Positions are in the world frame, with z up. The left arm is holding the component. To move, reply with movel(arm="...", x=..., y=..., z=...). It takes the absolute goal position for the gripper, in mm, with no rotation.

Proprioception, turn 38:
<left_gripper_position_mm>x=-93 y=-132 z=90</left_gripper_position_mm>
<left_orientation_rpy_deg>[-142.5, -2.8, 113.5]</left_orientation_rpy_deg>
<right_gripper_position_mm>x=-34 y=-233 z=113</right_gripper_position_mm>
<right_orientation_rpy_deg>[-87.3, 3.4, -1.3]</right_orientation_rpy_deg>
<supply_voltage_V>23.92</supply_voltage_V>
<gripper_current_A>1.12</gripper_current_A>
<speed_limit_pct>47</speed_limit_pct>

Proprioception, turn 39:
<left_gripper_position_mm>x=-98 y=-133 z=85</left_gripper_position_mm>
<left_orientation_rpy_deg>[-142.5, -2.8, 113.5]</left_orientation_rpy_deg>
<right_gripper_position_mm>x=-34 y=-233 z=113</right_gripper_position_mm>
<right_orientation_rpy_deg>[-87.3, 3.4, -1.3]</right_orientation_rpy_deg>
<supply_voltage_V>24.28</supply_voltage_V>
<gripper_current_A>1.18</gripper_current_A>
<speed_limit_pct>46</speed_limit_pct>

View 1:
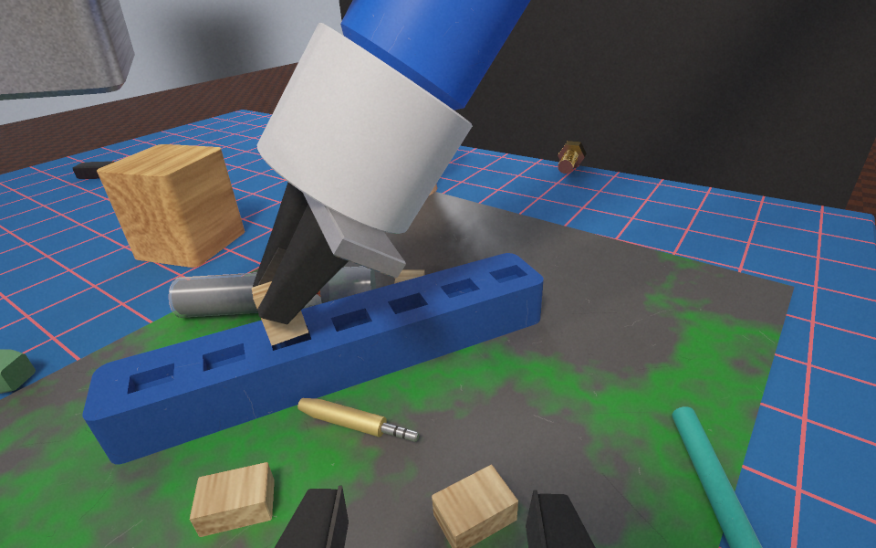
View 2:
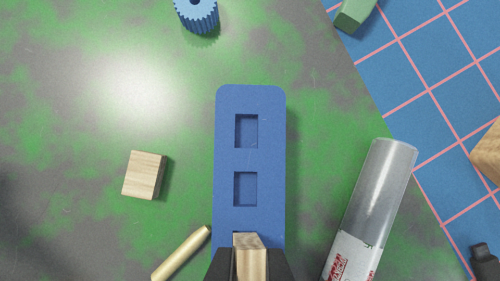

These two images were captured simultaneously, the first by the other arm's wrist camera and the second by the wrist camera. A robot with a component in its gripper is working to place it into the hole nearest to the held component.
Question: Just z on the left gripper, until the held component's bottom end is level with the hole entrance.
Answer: movel(arm="left", x=-98, y=-133, z=83)
